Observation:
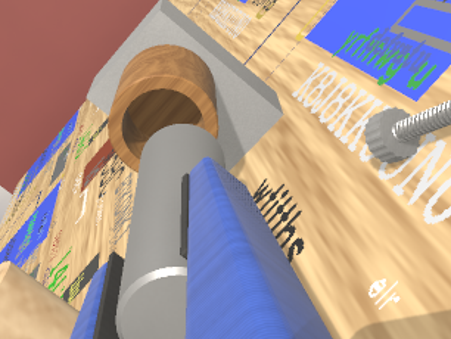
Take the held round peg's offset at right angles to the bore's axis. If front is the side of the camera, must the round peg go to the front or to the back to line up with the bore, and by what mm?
To the front, 3.9 mm.
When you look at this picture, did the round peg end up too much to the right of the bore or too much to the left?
right
